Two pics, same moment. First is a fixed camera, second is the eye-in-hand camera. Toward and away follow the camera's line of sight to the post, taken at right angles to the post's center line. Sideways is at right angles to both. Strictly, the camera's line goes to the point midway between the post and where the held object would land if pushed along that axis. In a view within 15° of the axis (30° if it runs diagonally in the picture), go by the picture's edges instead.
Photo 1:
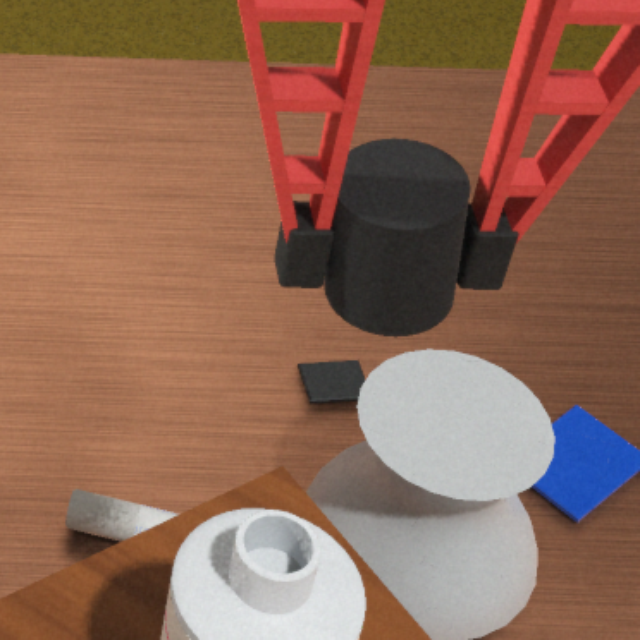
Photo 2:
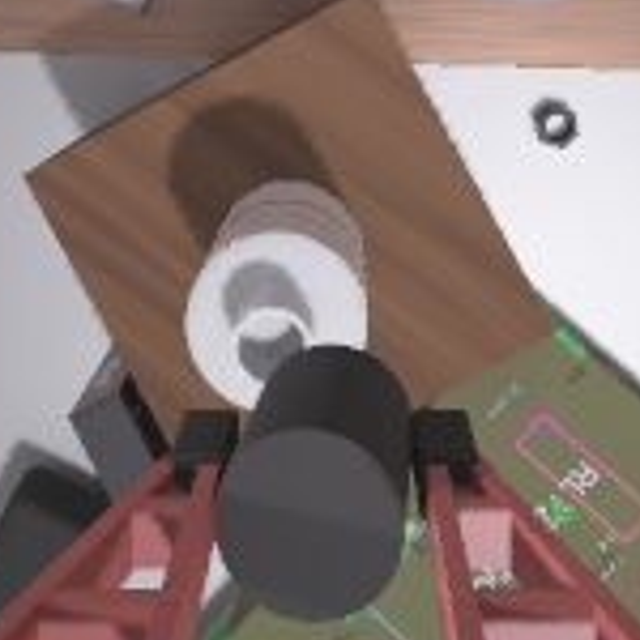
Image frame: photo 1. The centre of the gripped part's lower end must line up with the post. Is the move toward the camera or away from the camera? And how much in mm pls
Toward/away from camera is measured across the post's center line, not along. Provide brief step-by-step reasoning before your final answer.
Photo 1: leading end at (388, 290), post at (278, 544)
Photo 2: leading end at (334, 422), post at (271, 348)
Let g be the gap along the axis, d the offset away from photo 1's camera, and s the offset to the right in photo 1
s ≈ 8.3 mm
In photo 1 it looks 48.8 mm out along the axis: 0.6 g + 0.8 d - 0.02 s = 48.8
In photo 2 it looks 8.1 mm out along the axis: 0.36 g - 0.92 d + 0.15 s = 8.1
Solving: g = 60.2 mm, d = 16.1 mm
=> toward, 16.1 mm
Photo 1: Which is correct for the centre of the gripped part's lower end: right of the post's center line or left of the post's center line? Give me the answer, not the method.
right
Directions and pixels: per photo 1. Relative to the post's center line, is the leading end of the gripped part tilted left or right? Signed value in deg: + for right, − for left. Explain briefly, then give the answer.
Leading end at (388, 290)
20 mm back along its center line: (397, 211)
If it were straight, that would be at (409, 210)
The difference has a component of 11.6 px left
At about 6.0 px/mm, that's 11.6 / 6.0 = 1.9 mm
Its rear end leans asin(1.9 / 20) = 5° that way, so its leading end points right
=> 5
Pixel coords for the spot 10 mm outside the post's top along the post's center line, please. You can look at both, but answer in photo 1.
(285, 513)
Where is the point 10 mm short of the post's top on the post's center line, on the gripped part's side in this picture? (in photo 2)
(267, 368)
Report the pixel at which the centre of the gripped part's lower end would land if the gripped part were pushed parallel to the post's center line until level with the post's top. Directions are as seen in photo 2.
(337, 288)
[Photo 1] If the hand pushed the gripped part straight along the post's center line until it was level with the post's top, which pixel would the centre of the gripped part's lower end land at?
(334, 494)
